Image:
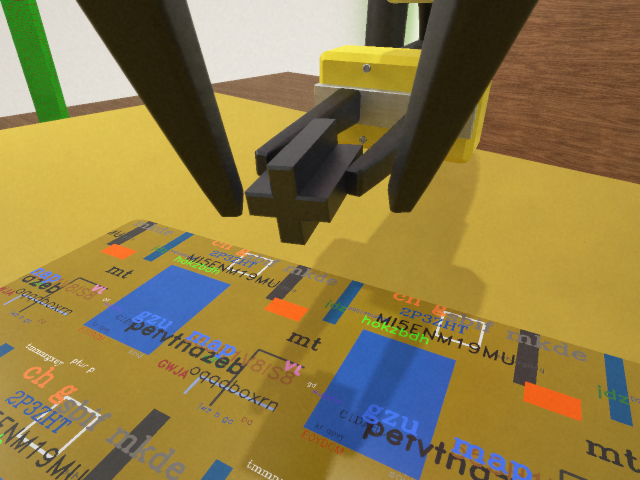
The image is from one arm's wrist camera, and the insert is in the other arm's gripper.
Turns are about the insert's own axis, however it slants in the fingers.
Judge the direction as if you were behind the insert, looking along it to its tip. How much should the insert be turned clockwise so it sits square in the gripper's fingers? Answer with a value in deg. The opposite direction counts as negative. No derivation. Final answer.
-4

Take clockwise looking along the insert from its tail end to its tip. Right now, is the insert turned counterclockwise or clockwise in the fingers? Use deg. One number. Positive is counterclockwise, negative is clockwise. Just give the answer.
-4

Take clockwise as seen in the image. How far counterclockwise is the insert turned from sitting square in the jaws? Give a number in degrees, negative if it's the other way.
4

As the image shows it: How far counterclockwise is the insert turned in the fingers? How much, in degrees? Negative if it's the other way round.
4
